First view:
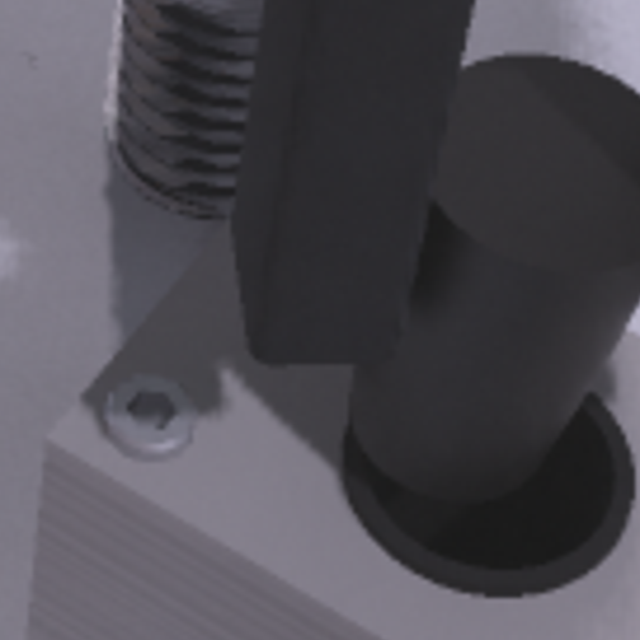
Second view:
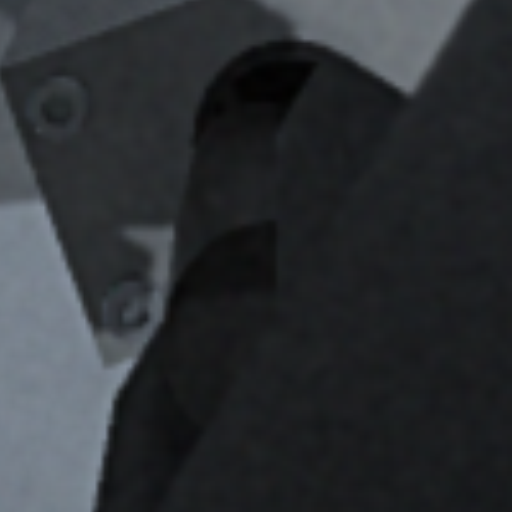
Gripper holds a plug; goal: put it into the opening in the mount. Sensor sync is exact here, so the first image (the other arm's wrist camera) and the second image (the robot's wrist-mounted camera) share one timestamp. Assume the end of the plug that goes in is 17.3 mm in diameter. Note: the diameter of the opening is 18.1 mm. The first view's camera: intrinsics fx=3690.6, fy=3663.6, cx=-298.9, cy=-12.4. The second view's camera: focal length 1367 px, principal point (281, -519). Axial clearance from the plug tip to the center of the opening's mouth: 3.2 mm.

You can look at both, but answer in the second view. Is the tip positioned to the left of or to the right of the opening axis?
Left
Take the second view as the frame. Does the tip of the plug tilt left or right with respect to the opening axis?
Left
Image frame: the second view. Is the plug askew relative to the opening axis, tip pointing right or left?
Left
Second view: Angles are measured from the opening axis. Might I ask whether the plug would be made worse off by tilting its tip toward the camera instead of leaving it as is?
No
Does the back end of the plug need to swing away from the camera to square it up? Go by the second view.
Yes
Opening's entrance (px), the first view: (488, 463)
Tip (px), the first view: (447, 417)
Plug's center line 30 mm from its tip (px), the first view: (549, 168)
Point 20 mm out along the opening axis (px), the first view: (531, 303)
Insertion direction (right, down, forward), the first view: [0.02, 0.65, 0.76]
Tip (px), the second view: (259, 173)
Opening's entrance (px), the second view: (291, 142)
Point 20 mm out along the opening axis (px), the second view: (292, 247)
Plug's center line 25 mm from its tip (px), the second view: (270, 298)
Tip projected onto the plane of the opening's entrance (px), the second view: (260, 158)
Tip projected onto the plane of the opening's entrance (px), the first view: (441, 441)
